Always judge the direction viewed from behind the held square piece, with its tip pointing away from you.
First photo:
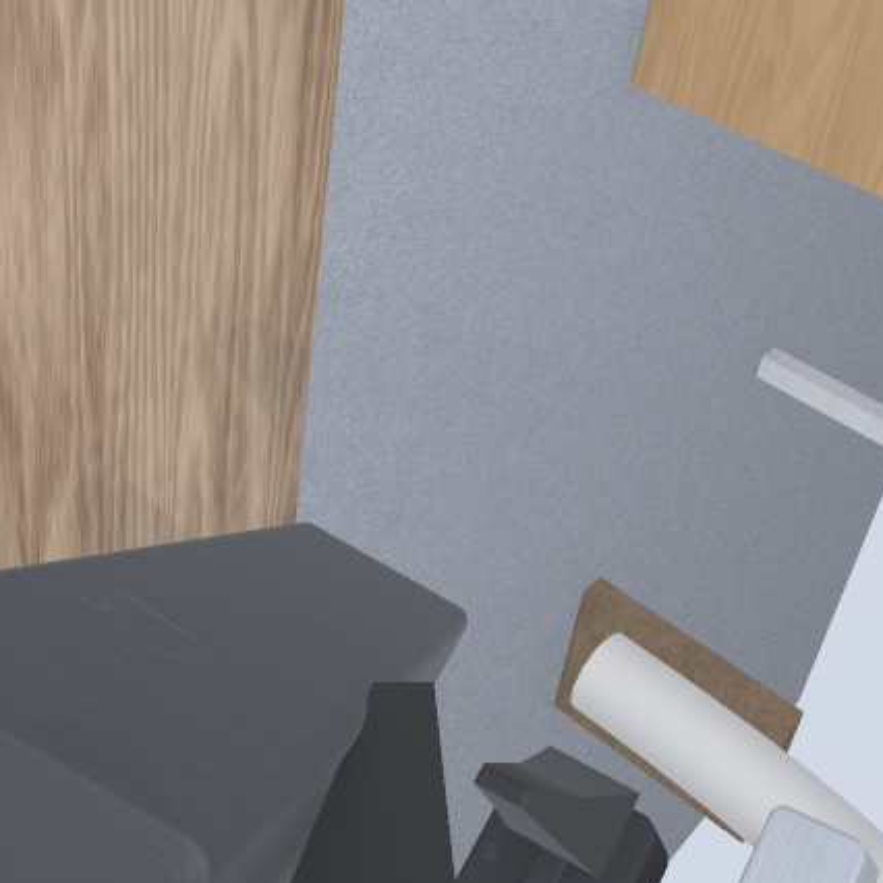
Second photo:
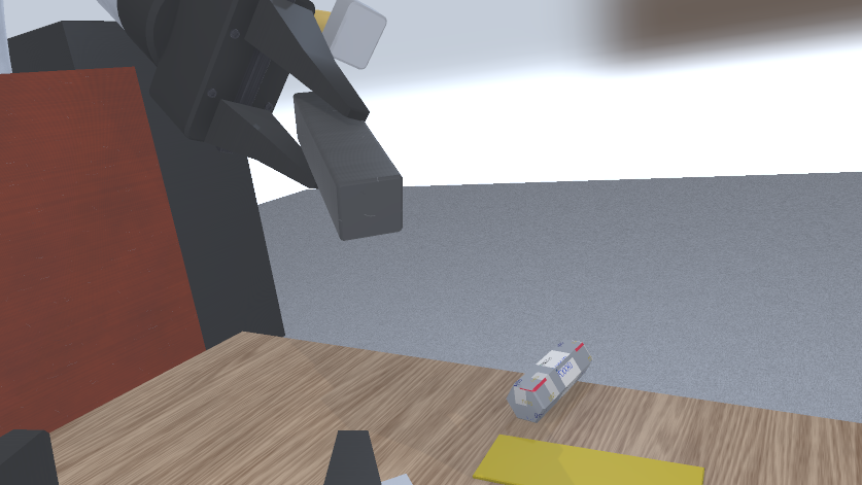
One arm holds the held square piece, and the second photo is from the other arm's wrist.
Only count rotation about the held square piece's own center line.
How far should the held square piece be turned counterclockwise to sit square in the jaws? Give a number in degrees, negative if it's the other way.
29
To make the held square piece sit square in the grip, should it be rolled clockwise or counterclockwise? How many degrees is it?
29° counterclockwise
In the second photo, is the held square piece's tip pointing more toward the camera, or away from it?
toward
